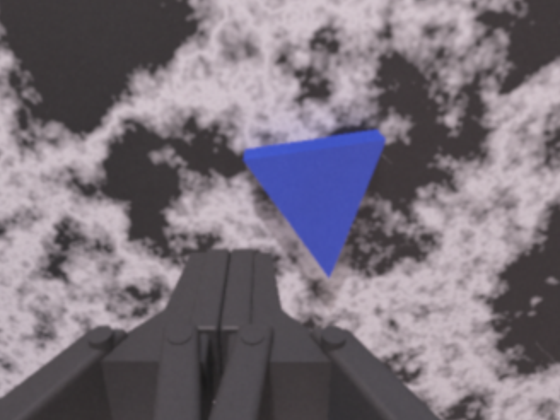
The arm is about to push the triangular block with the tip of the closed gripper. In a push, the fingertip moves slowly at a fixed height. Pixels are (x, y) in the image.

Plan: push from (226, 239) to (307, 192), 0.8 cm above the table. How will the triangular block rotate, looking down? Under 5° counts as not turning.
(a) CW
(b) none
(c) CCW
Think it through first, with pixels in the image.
In the image, it goes mostly right.
The center of mass is at (317, 189).
The push's line passes through the center of mass.
Pushing right, through the center of mass, slides it with almost no turn.
Answer: b
